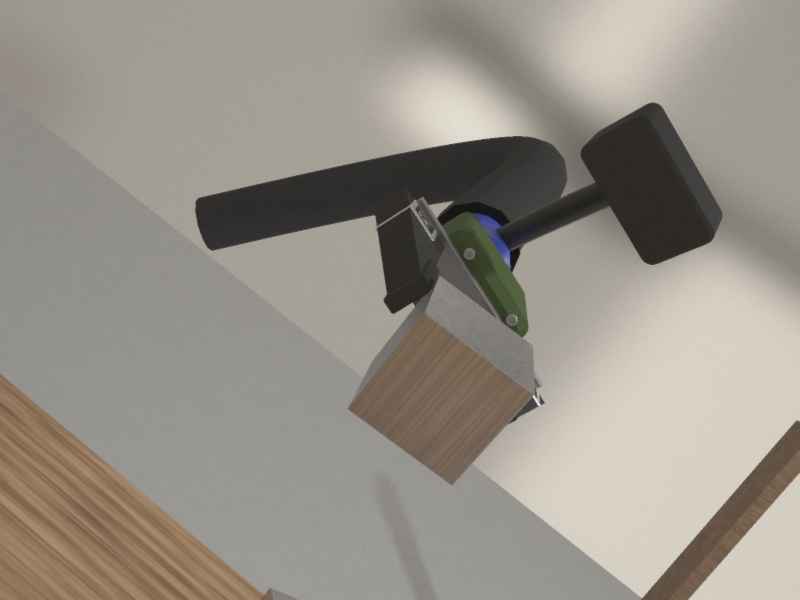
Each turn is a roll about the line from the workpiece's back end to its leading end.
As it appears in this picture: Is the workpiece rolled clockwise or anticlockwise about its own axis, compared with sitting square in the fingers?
anticlockwise

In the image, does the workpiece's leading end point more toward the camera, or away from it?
toward
